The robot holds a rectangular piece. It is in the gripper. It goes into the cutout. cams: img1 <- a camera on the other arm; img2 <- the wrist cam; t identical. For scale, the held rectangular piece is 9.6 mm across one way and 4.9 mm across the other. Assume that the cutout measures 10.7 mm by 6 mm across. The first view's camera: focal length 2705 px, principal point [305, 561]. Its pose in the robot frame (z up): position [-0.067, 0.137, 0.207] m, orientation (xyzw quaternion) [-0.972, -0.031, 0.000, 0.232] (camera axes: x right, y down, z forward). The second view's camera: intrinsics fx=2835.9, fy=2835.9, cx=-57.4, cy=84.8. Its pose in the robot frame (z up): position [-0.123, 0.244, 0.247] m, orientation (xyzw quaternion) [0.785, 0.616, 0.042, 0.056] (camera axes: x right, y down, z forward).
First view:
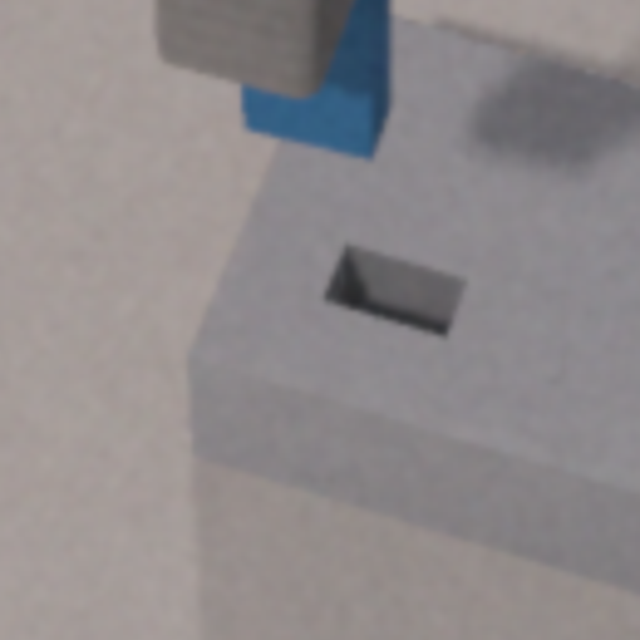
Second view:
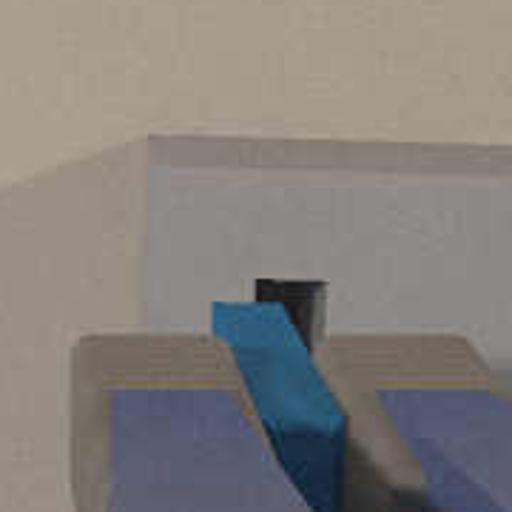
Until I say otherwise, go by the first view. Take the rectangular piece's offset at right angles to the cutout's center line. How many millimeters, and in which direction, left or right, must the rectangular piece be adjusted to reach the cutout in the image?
6.7 mm, right

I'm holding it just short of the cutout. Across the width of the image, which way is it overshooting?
To the left.

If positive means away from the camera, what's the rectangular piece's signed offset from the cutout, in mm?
-5.2 mm

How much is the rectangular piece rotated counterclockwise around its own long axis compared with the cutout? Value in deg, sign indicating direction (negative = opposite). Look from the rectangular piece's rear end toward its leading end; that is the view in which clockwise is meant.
+2

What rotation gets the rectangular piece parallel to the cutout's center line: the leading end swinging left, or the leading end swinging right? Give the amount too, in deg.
left, 2 degrees
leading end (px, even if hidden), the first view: [318, 123]
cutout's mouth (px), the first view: [395, 290]
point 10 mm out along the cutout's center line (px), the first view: [401, 222]
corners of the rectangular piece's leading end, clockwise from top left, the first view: [270, 91], [380, 117], [366, 157], [255, 130]
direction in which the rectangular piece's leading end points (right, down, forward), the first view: [0.02, 0.45, 0.89]
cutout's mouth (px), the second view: [288, 343]
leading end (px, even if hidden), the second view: [244, 366]
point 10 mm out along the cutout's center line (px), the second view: [302, 372]
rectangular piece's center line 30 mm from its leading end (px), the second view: [287, 465]
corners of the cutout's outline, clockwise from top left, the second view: [254, 278], [327, 281], [320, 408], [249, 406]
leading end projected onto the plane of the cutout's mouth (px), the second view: [208, 281]
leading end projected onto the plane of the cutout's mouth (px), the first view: [311, 339]
